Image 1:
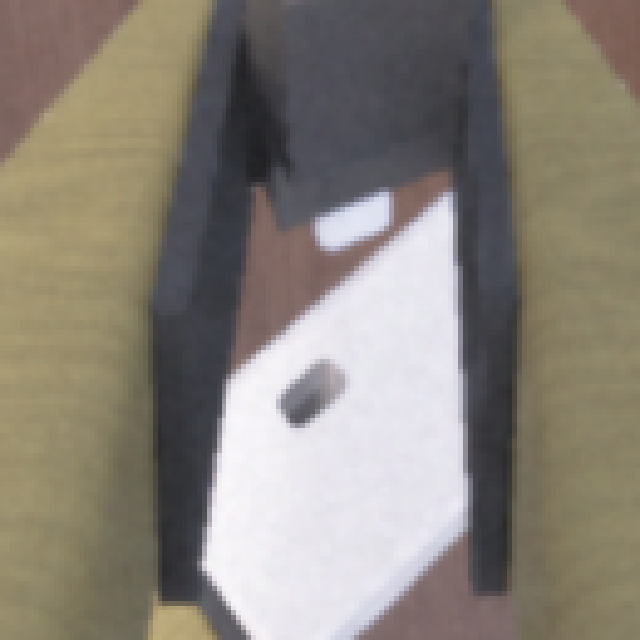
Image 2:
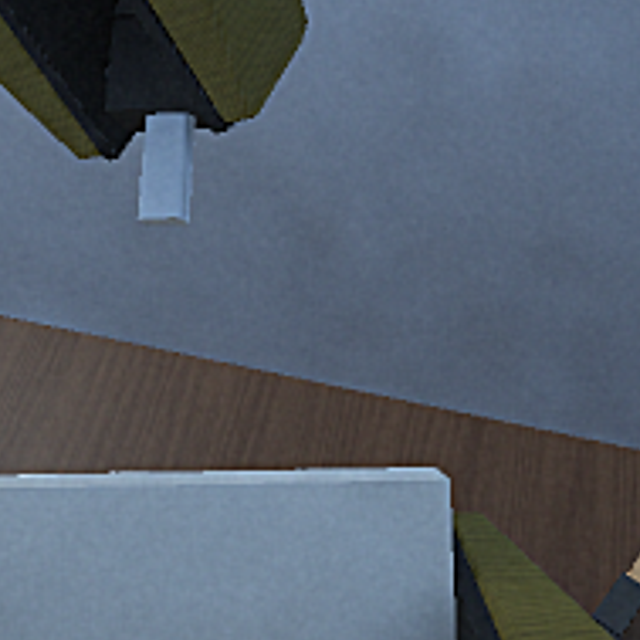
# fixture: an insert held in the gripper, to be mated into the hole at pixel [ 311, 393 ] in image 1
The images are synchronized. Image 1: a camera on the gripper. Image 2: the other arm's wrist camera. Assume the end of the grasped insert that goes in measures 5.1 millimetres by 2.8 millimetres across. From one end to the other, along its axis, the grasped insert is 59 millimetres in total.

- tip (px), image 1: [351, 222]
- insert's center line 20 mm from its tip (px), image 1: [352, 100]
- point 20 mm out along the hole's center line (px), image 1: [307, 339]
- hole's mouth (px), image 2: [92, 473]
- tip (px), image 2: [163, 221]
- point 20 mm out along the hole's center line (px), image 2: [95, 270]
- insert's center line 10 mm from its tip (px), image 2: [169, 131]
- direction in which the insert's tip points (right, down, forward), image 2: [-0.04, 0.97, -0.25]
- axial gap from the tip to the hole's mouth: 2.57 cm
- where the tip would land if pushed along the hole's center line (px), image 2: [162, 472]
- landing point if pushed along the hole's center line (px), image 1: [350, 306]
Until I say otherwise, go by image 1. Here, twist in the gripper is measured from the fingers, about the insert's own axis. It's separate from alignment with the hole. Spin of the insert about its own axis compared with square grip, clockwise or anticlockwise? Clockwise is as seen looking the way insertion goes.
anticlockwise
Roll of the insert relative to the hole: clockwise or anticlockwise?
clockwise
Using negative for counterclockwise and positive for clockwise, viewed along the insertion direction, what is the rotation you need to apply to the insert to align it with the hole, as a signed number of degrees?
-19°
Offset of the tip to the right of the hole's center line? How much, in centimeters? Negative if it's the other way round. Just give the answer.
0.28
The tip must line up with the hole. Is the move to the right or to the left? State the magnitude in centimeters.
0.28 cm left
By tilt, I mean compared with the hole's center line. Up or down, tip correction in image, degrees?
Up 6°
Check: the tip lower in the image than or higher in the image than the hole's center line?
higher
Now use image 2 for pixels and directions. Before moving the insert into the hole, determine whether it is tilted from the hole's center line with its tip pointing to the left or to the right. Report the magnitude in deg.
4 deg left
